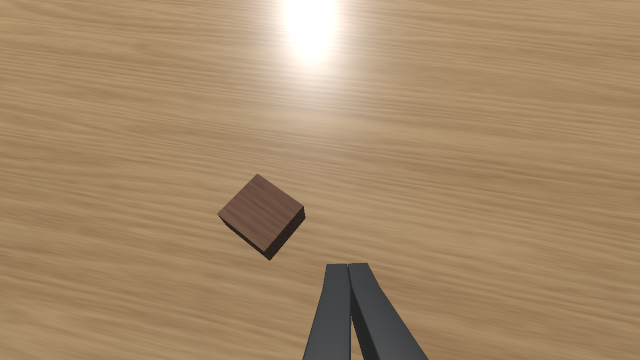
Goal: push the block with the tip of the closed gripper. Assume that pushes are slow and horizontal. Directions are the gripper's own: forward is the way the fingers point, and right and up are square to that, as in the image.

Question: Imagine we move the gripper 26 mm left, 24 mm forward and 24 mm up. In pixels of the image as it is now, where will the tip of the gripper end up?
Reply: [289, 209]

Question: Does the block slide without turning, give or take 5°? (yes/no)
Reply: no
